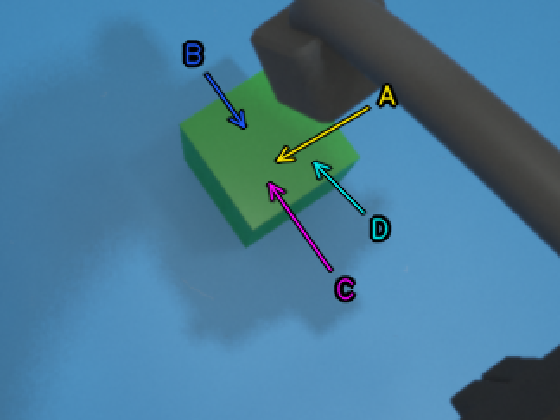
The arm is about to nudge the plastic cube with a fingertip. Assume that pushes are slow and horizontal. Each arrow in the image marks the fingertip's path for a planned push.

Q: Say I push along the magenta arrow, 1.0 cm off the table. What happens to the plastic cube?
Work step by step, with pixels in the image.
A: The push goes from (330, 270) to (270, 184).
In the image, it goes mostly up.
The center of mass is at (264, 158). Projected to the push's height, it's at (261, 169).
The push's line passes through the center of mass.
Pushing up, through the center of mass, slides it with almost no turn.
Answer: It slides along with almost no turn.
